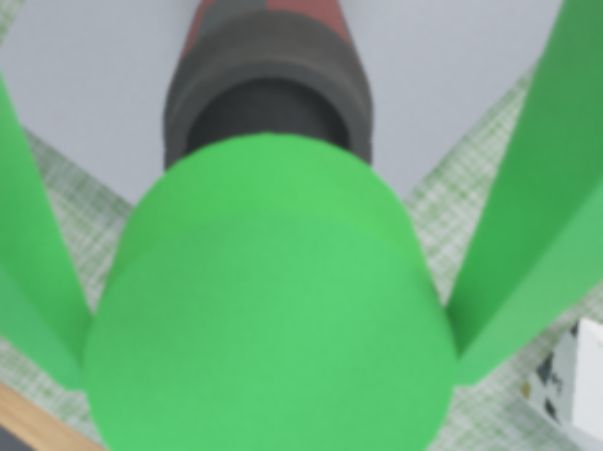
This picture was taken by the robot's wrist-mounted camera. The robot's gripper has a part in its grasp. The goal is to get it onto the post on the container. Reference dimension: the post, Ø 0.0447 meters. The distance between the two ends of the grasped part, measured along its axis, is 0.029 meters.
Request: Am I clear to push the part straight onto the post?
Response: Yes. It's lined up and straight, so slide it straight on.

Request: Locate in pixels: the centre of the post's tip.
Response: [266, 167]

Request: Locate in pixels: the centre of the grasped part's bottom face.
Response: [264, 290]

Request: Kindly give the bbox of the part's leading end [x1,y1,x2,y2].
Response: [113, 134, 420, 414]

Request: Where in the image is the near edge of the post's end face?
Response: [266, 60]

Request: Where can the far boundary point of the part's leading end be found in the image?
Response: [264, 414]

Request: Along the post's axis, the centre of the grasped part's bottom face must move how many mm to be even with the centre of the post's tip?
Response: 57.1 mm
